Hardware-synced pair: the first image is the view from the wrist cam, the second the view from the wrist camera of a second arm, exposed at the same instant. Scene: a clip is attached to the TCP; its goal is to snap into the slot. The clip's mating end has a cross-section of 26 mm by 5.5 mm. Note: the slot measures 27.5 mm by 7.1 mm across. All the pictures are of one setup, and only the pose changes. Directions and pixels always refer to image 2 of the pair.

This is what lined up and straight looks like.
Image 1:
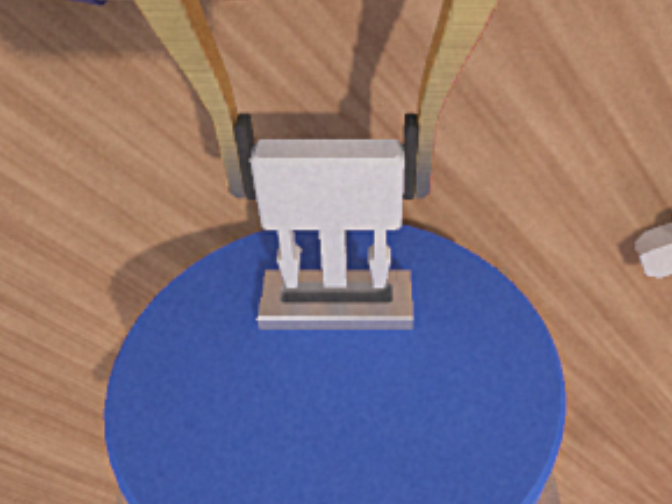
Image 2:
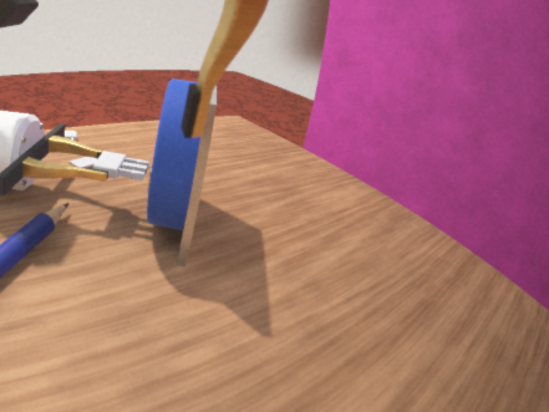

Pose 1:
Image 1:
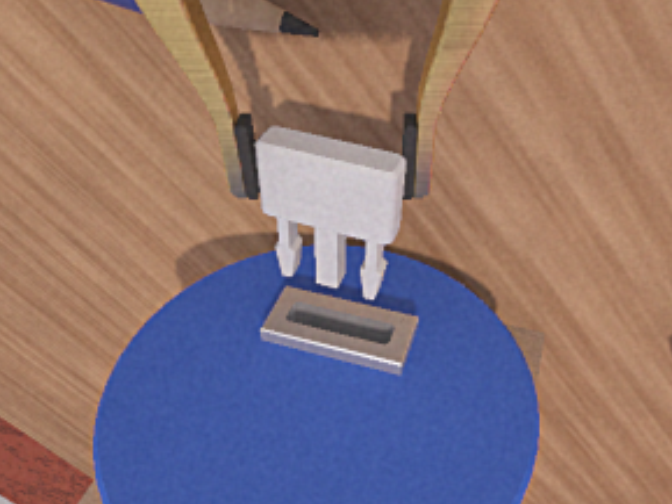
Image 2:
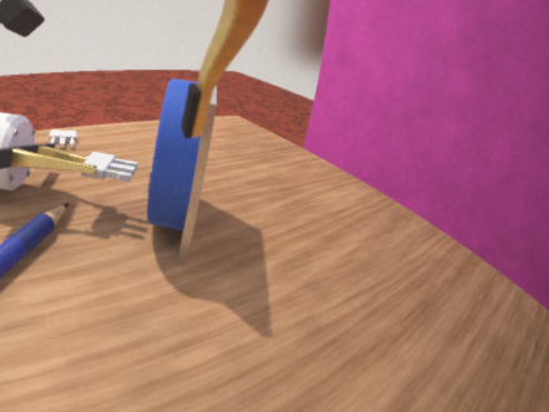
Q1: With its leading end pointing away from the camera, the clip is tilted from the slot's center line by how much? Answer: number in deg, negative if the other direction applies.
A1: -2
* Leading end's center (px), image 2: (134, 172)

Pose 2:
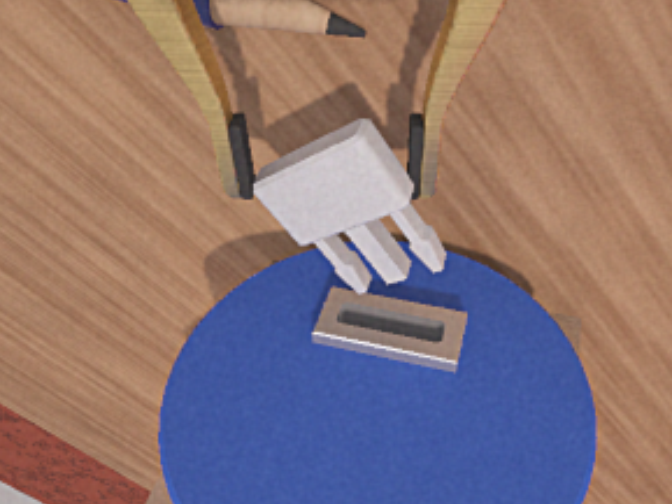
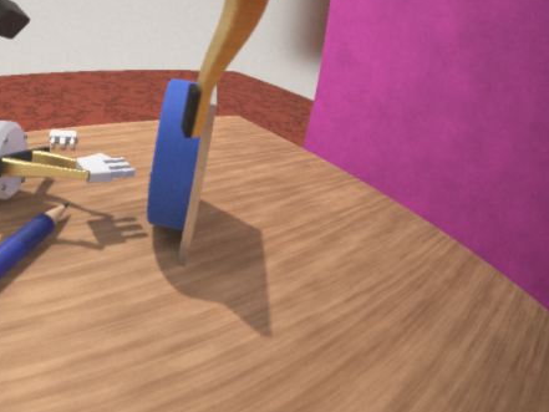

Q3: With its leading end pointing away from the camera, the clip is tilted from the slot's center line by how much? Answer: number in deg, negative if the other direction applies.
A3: 32
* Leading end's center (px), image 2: (128, 166)

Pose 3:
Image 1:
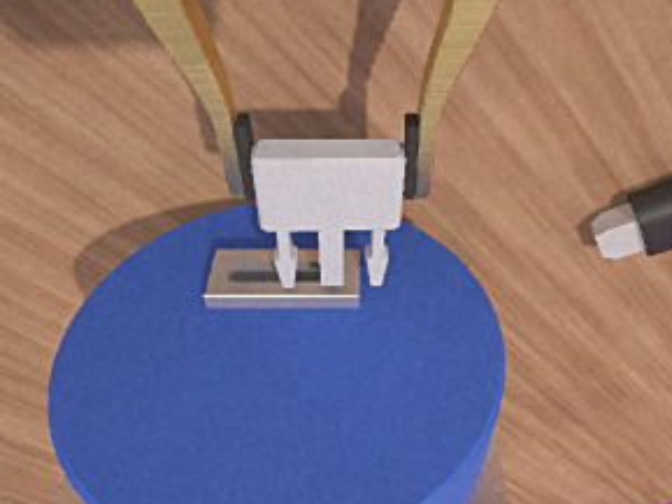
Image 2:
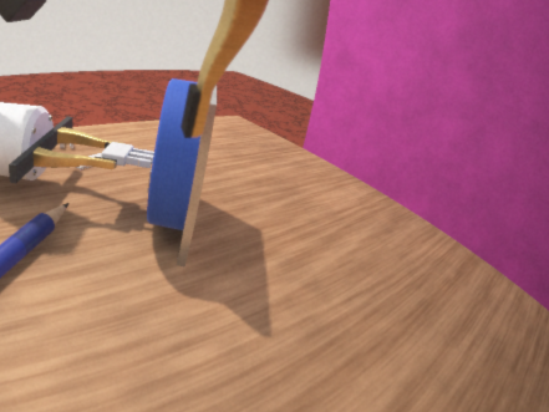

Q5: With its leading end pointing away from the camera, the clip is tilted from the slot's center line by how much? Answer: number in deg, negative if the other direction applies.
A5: -2
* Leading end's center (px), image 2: (153, 160)

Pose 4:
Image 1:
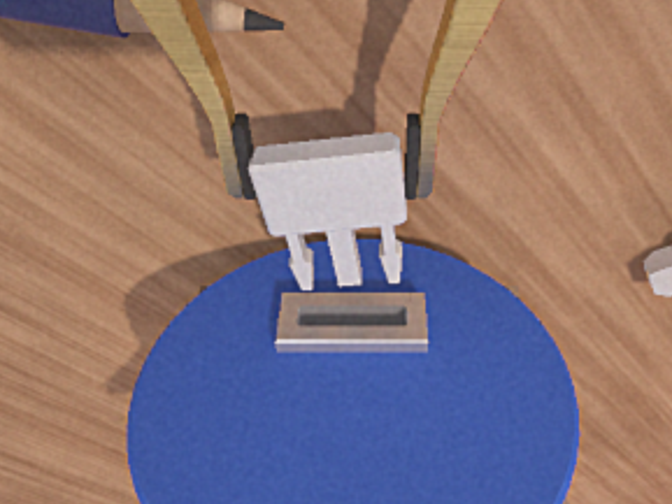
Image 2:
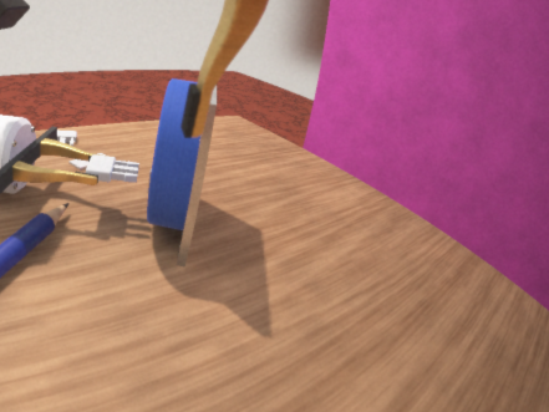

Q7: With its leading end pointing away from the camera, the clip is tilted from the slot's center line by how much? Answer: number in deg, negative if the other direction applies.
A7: 7
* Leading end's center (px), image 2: (137, 172)
